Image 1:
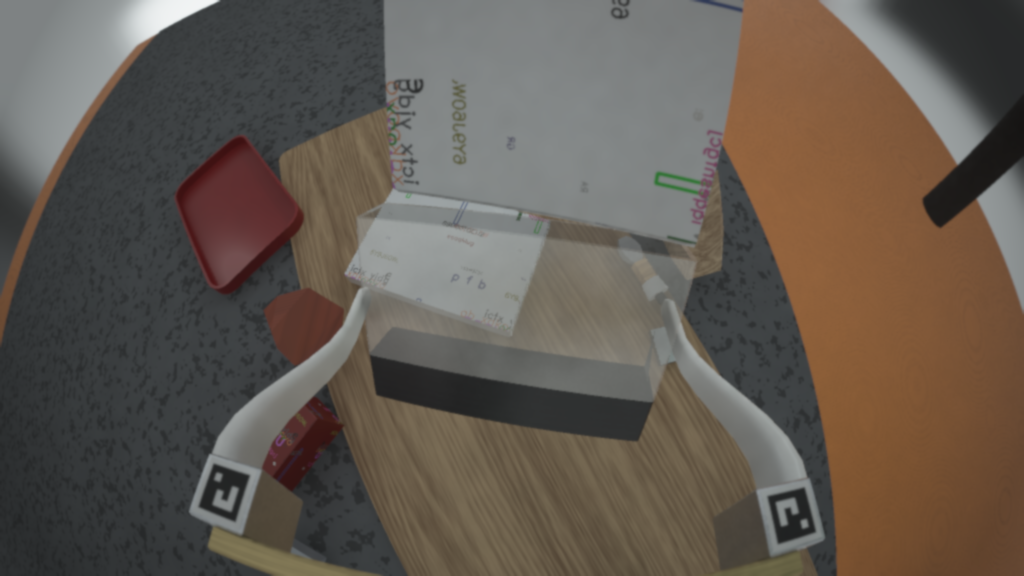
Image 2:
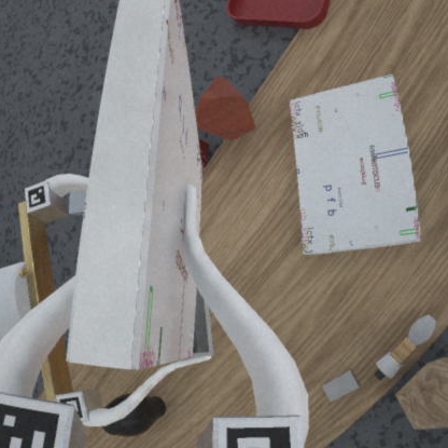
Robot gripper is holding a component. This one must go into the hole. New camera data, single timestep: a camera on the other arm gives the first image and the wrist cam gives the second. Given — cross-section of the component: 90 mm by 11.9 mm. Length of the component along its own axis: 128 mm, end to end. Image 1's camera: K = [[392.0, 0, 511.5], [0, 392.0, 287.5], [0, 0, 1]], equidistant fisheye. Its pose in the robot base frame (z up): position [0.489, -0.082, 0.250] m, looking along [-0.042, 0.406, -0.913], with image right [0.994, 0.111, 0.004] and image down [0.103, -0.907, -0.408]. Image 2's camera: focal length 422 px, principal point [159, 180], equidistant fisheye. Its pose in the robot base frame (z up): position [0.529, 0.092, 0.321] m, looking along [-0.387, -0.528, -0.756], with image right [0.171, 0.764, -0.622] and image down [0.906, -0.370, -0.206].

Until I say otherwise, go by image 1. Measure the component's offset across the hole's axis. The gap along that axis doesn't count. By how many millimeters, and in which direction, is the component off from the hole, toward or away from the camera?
0.8 mm away from the camera
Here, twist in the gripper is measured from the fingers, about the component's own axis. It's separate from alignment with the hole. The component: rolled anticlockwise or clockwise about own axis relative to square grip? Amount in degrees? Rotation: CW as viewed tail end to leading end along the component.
0°
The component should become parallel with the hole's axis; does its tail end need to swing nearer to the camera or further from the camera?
Further
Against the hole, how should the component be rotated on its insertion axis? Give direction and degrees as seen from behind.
Anticlockwise 9°
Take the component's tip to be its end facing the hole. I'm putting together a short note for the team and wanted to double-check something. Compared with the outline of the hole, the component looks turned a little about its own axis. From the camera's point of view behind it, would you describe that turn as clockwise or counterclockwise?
Clockwise
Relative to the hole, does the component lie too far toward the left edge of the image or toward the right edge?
It lies too far toward the right edge.
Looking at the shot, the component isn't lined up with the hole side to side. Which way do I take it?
Left
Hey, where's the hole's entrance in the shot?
[523, 225]
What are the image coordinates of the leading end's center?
[536, 206]
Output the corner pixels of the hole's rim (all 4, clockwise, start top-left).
[362, 216], [387, 203], [677, 239], [690, 258]
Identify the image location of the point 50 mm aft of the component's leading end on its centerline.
[548, 27]
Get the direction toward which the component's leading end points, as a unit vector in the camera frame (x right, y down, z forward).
[-0.04, 0.82, 0.57]
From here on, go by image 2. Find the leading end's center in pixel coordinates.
[185, 258]
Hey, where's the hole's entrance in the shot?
[181, 255]
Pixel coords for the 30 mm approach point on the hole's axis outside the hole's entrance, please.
[187, 238]
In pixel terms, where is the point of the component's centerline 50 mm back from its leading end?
[173, 229]
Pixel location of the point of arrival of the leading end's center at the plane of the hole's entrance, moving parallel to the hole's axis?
[184, 261]
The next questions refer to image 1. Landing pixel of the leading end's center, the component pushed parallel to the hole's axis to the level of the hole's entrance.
[535, 225]
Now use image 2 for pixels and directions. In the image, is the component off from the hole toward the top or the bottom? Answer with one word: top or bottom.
bottom
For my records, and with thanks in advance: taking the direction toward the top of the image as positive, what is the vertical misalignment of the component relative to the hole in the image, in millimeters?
-3.1 mm
